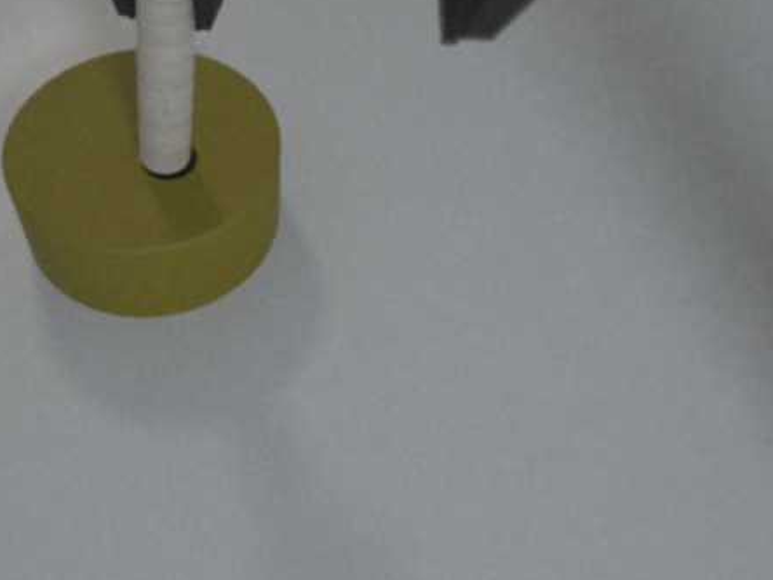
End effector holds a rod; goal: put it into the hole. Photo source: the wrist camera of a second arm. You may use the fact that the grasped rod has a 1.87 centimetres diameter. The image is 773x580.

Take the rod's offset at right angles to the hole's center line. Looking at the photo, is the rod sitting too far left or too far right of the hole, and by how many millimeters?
Too far left, 1.6 mm
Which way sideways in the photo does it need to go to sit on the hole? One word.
right
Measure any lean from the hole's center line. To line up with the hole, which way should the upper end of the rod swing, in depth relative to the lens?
Away from the lens
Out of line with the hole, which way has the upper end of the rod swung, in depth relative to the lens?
Toward the lens
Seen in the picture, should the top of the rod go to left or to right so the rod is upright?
left
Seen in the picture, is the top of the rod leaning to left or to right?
right
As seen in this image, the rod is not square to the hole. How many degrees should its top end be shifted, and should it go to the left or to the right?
6 degrees, to the left
